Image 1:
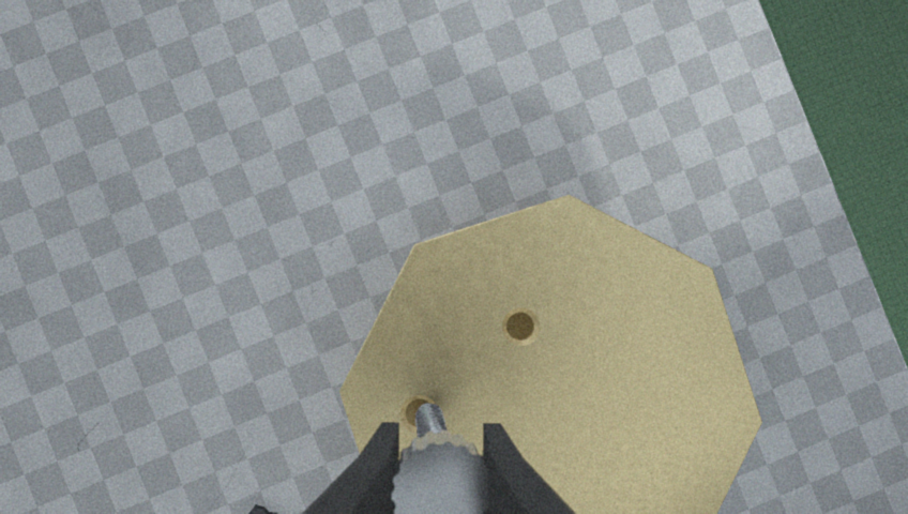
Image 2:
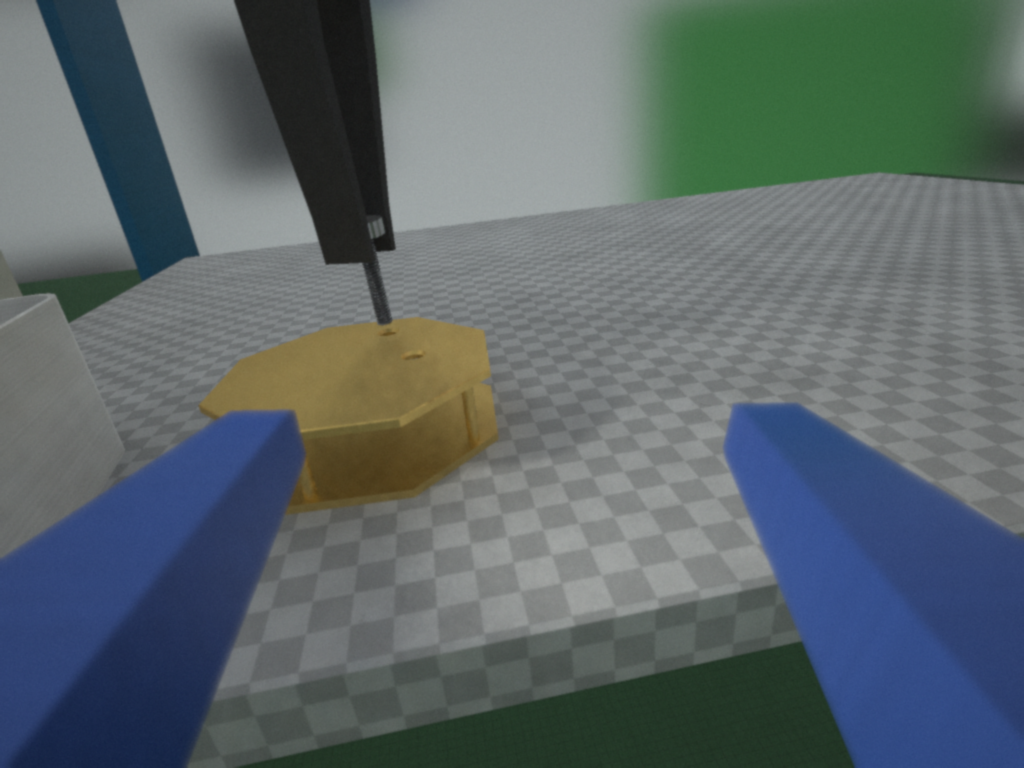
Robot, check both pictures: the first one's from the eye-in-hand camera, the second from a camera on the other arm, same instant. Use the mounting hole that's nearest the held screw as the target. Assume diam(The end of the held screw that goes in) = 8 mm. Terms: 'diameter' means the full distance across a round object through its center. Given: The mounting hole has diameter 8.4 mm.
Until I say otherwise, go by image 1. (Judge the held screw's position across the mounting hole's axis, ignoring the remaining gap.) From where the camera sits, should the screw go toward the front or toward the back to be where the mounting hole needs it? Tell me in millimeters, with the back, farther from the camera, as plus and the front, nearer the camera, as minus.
+1.5 mm
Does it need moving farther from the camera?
Yes.
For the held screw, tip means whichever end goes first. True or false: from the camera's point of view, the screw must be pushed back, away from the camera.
True
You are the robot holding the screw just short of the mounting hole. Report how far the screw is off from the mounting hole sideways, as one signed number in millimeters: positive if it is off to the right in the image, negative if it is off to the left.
+2.9 mm
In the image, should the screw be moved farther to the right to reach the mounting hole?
No
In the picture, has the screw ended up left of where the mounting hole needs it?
No
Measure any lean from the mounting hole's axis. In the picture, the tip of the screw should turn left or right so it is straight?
right
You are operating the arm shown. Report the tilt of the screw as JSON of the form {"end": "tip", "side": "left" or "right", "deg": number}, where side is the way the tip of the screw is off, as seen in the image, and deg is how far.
{"end": "tip", "side": "left", "deg": 4}
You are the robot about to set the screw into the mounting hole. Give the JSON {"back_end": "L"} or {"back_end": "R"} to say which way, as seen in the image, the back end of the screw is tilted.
{"back_end": "R"}
